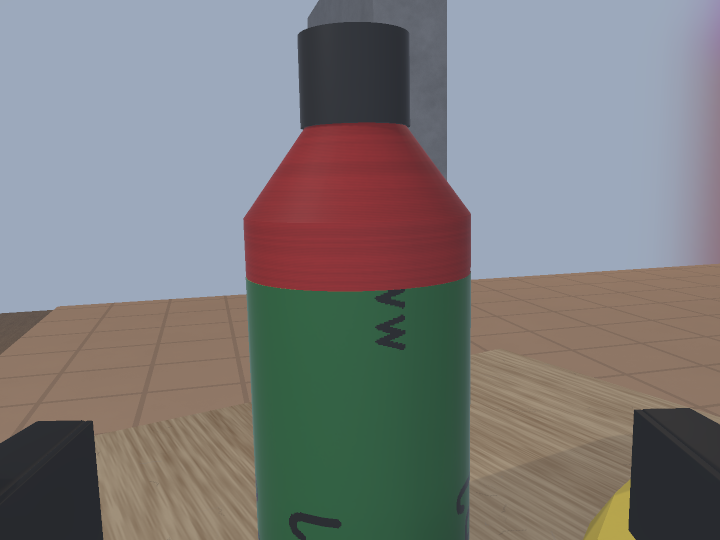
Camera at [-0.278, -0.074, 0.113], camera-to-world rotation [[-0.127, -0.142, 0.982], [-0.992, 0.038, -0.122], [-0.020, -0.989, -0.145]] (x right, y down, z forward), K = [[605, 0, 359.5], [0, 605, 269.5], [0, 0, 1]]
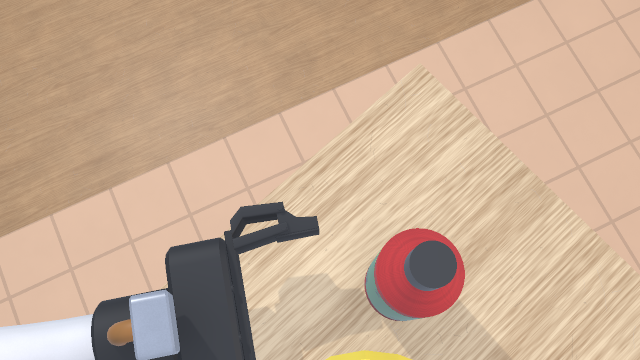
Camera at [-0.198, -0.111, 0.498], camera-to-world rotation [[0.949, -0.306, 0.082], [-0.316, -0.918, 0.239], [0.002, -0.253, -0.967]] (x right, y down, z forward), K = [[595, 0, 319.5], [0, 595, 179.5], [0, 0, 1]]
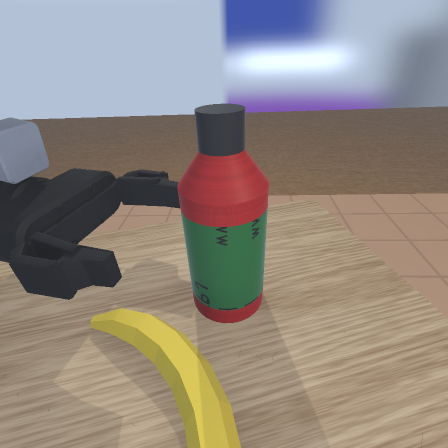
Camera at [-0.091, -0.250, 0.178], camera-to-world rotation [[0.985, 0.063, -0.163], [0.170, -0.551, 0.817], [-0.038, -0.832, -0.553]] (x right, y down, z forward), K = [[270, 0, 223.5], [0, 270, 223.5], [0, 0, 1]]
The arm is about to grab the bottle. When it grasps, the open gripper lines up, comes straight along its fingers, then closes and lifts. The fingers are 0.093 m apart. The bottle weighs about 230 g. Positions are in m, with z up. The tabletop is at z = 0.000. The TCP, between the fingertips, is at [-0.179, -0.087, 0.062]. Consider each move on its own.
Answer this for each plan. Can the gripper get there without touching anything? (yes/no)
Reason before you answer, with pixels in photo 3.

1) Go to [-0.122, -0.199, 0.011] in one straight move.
Path of the gripper's tip: [153, 225] to [193, 435]
Height above the table: 0.062 m to 0.011 m
After 0.057 m, a finger hits the bottle at [194, 260].
Answer: no

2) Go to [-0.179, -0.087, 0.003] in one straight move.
Path of the gripper's tip: [153, 225] to [165, 279]
Height above the table: 0.062 m to 0.003 m
After 0.032 m, a finger hits the banana at [127, 315].
Answer: no
